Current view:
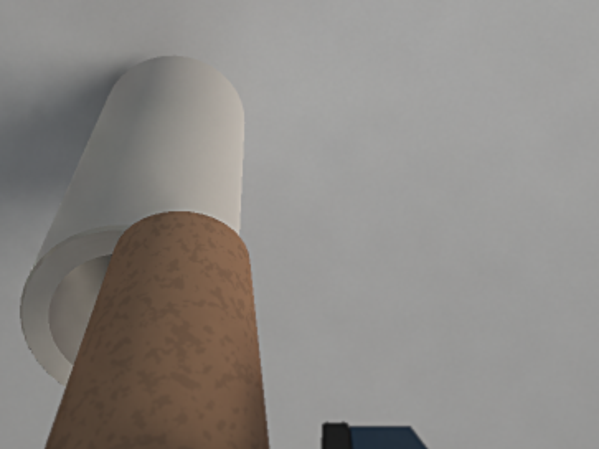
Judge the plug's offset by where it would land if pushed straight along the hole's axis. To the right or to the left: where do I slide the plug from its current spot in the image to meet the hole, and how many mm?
To the left, 4.8 mm
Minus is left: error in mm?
4.8 mm
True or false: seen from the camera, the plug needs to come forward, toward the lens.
False
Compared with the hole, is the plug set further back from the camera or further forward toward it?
Further forward
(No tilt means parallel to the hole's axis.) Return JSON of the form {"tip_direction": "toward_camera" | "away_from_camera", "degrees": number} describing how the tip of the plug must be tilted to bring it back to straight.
{"tip_direction": "away_from_camera", "degrees": 9}
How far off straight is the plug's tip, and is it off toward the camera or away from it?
9°, toward the camera
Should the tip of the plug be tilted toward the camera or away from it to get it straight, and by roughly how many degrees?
Away from the camera, 9°
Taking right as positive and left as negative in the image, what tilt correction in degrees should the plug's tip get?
2°
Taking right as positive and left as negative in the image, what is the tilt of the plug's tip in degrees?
-2°
